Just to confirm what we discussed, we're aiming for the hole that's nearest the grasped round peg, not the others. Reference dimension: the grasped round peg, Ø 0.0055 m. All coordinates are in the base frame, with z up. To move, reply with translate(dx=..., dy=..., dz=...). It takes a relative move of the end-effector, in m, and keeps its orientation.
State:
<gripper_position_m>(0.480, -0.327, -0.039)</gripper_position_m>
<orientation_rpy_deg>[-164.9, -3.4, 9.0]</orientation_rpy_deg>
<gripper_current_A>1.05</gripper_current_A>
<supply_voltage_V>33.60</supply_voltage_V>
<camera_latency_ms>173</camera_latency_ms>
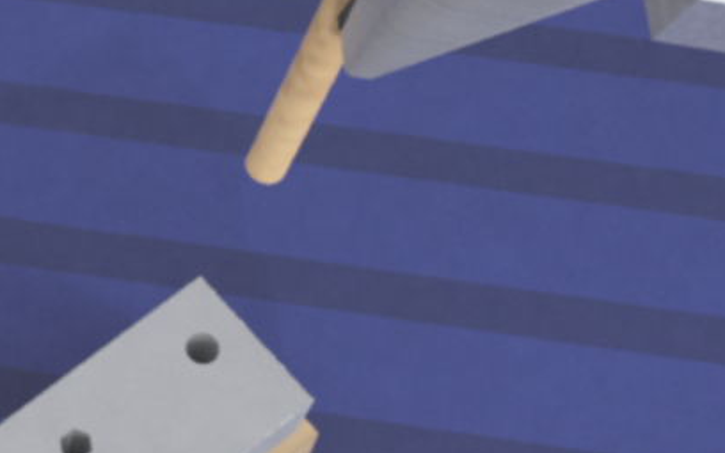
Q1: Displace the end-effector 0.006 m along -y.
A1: translate(dx=0.000, dy=-0.006, dz=0.000)
